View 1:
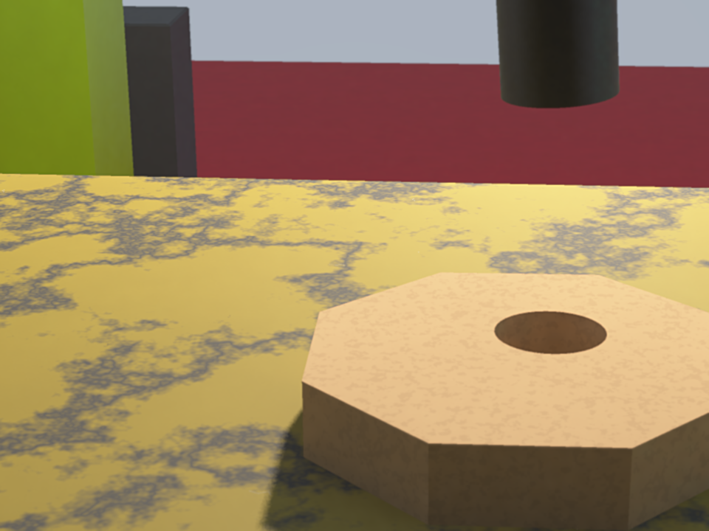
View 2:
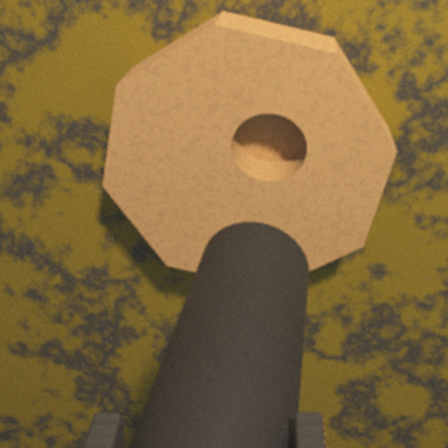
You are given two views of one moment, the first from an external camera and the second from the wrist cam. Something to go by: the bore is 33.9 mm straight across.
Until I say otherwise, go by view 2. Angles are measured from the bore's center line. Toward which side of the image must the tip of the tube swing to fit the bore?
Left
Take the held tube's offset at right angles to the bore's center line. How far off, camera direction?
1.5 mm too far from the camera.
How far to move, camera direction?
1.5 mm toward the camera.
